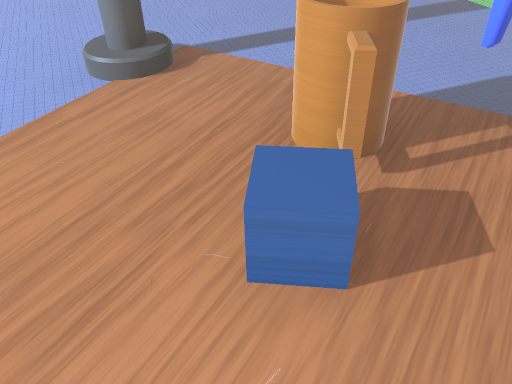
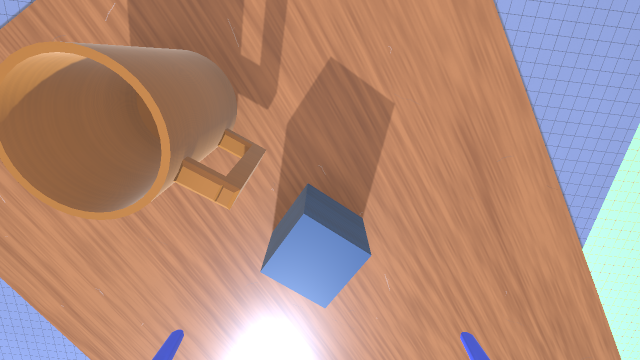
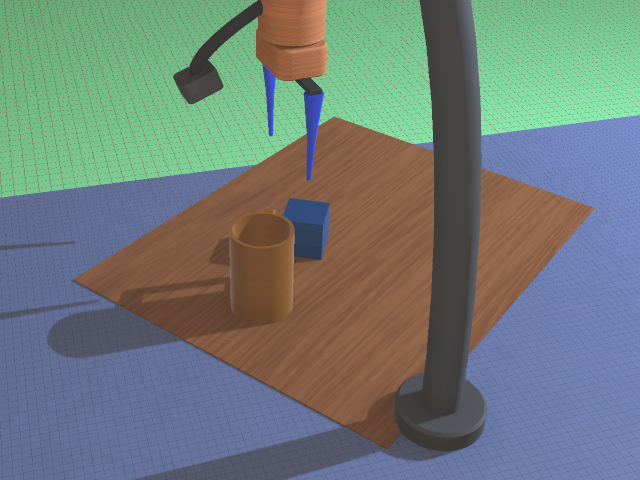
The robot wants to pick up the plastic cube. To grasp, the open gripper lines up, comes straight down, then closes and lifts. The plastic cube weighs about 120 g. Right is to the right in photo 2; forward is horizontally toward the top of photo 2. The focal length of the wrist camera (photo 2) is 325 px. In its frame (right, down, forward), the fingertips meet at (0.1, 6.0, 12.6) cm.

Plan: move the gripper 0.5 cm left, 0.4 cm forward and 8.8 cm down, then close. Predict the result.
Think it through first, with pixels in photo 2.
Open fingertips: (231, 218) and (399, 219)
Their height above the table: 4.1 cm
Way in: clear.
The fingers overlap it by 1.0 cm from their tips.
They only catch its edge, so the first finger pushes it aside.
Answer: A finger catches its edge, and pushes it aside.

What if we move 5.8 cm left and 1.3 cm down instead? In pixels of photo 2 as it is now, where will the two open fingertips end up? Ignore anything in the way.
(61, 308) and (311, 310)

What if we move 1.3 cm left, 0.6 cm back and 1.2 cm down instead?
(166, 321) and (416, 323)

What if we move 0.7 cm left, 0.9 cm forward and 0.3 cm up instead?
(159, 321) and (449, 323)

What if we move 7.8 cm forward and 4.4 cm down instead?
(199, 114) and (447, 113)
